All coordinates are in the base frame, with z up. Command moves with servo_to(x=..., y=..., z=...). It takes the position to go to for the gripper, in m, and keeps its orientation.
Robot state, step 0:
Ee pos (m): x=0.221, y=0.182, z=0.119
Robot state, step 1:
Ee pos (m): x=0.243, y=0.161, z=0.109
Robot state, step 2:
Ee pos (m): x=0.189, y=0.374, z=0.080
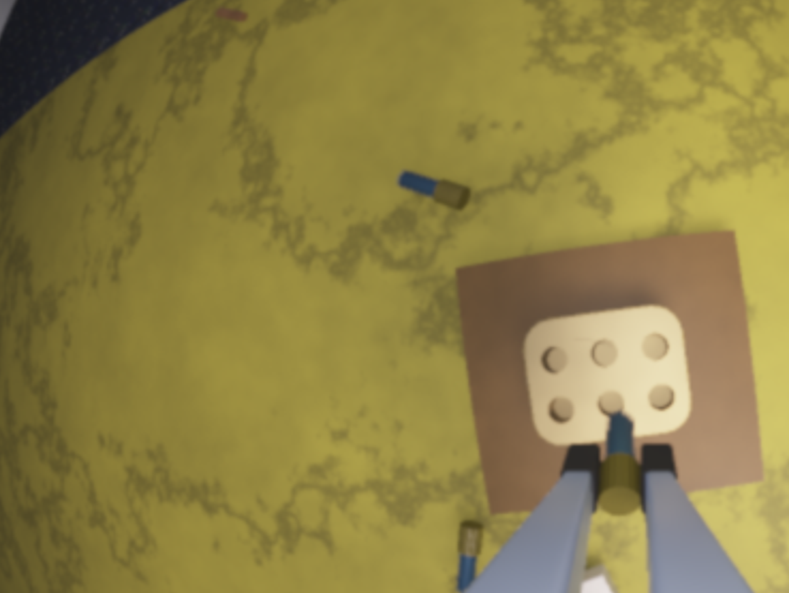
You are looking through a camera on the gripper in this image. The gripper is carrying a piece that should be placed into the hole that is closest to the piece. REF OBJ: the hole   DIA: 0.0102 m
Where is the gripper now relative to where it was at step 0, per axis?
x=-0.032, y=0.192, z=-0.039

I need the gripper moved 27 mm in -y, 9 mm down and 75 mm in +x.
servo_to(x=0.264, y=0.347, z=0.071)
